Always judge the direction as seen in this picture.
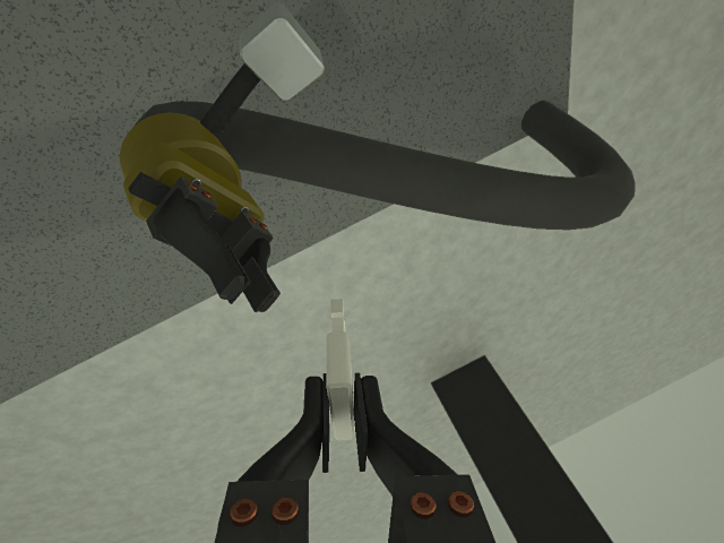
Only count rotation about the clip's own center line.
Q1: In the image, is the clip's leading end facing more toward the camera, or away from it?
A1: Away

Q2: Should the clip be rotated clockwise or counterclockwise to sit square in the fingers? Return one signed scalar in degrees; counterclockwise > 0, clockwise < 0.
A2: -6
